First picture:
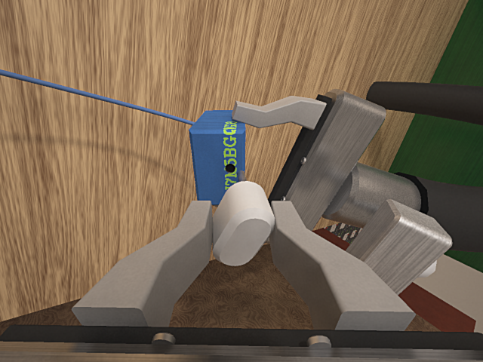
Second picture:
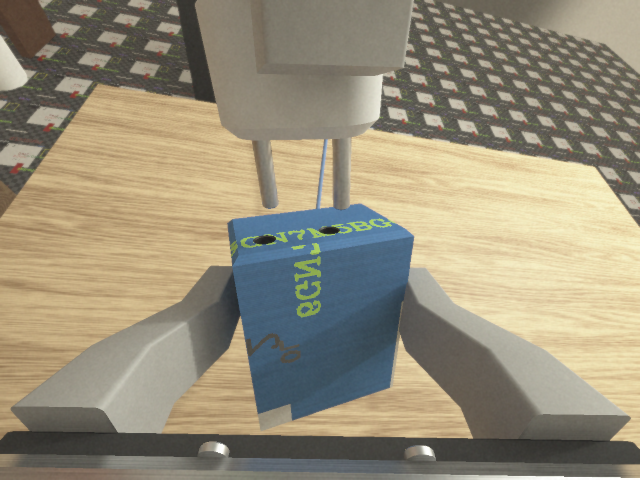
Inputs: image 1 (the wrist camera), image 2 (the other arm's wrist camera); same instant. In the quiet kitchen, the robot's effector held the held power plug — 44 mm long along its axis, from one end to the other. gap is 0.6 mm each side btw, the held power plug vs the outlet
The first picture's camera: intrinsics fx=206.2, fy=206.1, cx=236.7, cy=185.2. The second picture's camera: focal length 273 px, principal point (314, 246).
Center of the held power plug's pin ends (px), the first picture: (233, 186)
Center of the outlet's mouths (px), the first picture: (230, 182)
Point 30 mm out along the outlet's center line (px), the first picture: (227, 210)
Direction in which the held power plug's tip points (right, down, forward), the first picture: [-0.12, -0.55, 0.83]
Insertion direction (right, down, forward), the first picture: [0.02, -0.49, 0.87]
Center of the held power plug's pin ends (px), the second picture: (305, 206)
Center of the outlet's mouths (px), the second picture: (298, 234)
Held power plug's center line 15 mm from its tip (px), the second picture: (301, 148)
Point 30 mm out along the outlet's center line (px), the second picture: (292, 118)
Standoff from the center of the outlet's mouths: 8.6 mm
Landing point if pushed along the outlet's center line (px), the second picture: (306, 236)
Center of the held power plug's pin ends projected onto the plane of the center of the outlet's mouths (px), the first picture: (233, 179)
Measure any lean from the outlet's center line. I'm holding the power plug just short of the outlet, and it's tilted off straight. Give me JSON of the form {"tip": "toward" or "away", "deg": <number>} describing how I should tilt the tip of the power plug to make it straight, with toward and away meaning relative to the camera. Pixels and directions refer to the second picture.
{"tip": "toward", "deg": 9}
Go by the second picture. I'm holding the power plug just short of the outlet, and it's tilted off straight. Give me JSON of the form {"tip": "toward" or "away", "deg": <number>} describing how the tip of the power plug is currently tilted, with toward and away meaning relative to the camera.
{"tip": "away", "deg": 9}
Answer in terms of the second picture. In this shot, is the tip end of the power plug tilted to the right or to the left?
It's tilted to the right.
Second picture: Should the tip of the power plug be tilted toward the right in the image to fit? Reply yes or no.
no
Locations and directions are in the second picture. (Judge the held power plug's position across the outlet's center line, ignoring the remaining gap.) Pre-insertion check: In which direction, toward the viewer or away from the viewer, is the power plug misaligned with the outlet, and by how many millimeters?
Toward the viewer, 1.6 mm
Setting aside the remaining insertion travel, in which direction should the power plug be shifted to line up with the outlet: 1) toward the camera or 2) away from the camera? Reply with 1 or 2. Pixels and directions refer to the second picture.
2
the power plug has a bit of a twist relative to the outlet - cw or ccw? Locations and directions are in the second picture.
cw
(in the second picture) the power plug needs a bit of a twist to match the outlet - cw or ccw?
ccw
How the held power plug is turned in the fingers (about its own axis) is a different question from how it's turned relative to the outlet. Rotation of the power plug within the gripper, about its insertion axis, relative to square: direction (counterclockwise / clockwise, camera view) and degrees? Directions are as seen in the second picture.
clockwise, 27°
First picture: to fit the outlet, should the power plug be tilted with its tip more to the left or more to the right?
right
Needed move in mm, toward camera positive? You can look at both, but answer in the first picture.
-2.0 mm
